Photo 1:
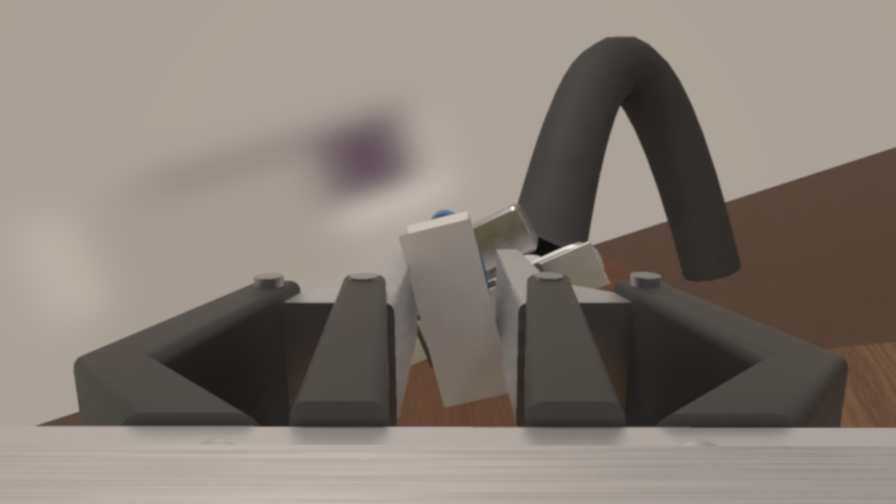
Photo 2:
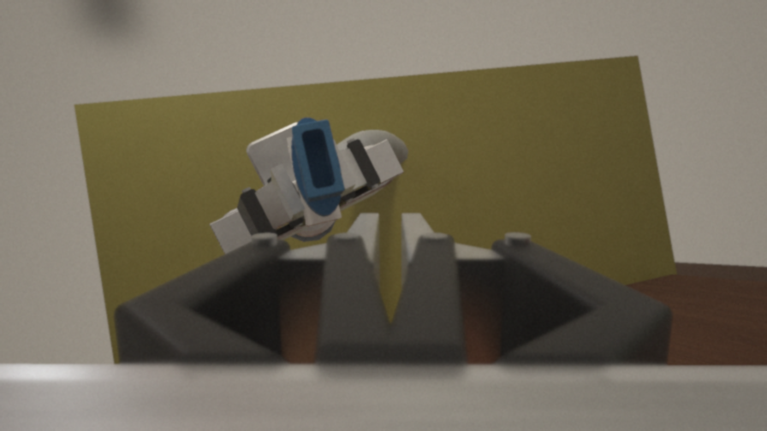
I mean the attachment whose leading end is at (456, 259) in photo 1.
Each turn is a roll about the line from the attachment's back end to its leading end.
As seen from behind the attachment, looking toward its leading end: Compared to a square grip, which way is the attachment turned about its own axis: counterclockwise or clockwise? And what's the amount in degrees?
14 degrees counterclockwise
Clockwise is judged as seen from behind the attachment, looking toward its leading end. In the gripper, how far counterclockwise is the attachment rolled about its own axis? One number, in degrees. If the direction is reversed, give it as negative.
14
